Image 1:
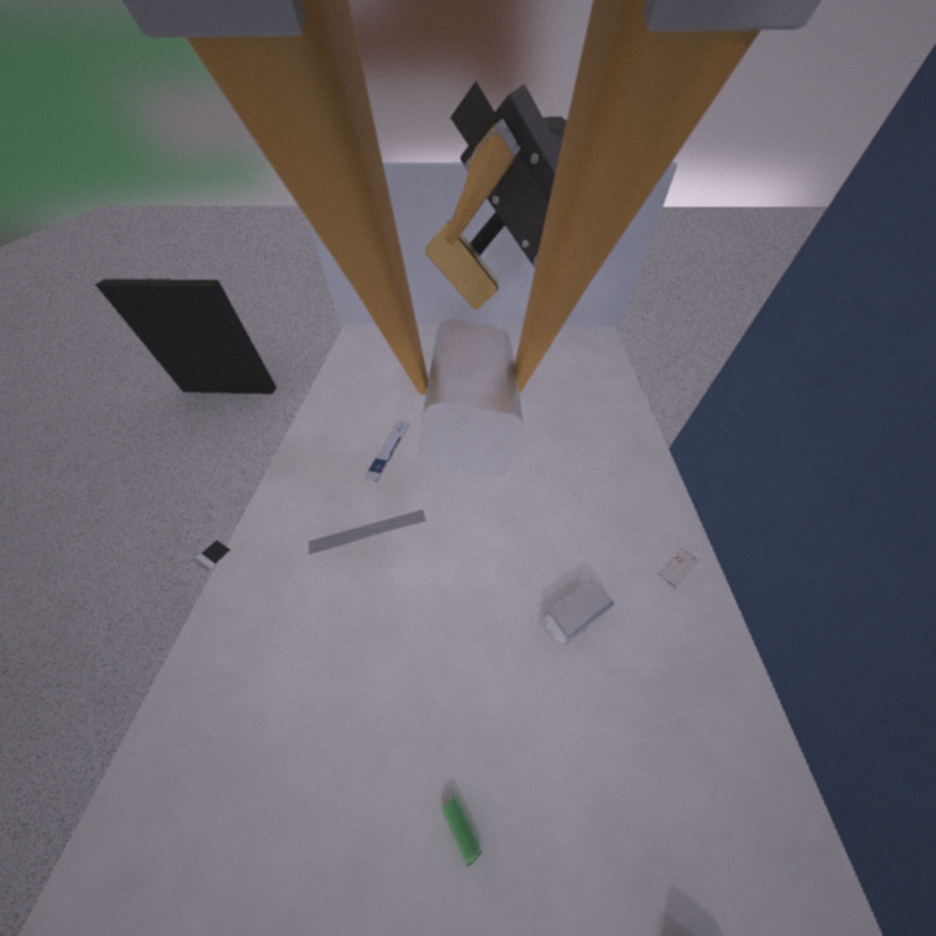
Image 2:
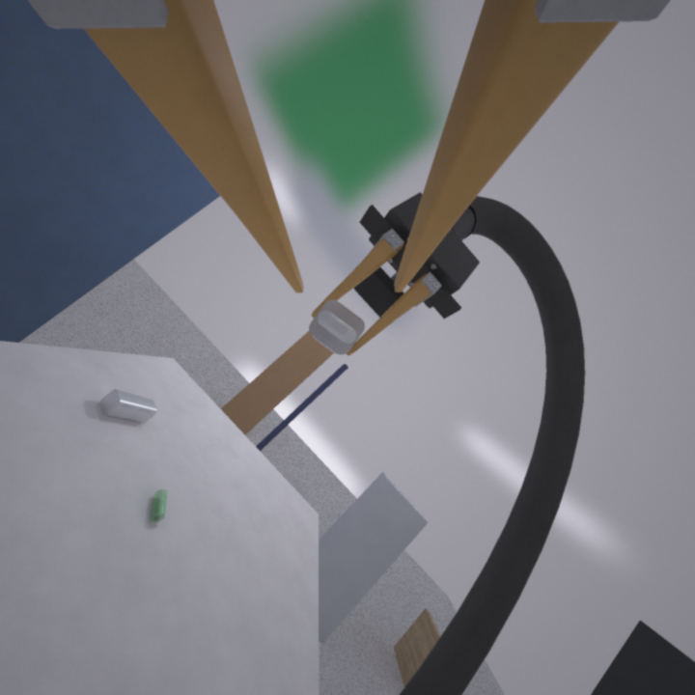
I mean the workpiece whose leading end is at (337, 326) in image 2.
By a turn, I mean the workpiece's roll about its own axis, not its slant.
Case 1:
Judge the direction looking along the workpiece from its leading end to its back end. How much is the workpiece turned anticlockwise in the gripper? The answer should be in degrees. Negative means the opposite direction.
11
